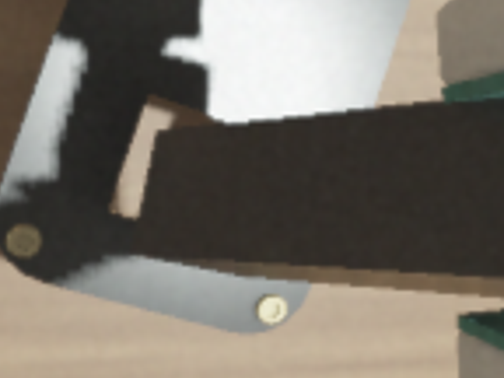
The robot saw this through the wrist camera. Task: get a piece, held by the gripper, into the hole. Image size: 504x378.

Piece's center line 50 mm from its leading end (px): [402, 204]
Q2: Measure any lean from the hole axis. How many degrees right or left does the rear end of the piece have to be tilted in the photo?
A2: 14° left.
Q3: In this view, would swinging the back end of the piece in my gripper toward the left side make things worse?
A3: No
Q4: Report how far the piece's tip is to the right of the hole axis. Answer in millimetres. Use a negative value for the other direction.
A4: -3.1
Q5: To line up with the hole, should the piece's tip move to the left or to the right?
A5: Right
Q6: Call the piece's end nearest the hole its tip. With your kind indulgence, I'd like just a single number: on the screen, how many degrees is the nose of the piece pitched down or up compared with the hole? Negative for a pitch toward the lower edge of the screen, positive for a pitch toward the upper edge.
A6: -6°
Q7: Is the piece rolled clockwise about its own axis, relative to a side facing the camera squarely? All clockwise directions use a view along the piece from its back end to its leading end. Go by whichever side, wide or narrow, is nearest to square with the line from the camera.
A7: Yes
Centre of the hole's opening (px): [188, 171]
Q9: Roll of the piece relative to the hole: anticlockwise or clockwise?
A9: Anticlockwise
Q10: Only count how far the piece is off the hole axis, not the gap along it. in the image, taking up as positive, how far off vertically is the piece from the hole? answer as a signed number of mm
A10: -2.5 mm
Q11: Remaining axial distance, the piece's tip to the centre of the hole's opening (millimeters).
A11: Unclear when looking along the axis: probably 2 to 24 mm. A side view would help.
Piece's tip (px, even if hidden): [198, 205]
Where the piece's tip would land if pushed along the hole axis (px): [169, 188]
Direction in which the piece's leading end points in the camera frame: [-0.67, 0.01, 0.74]
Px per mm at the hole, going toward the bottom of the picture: 6.3
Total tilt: 16°
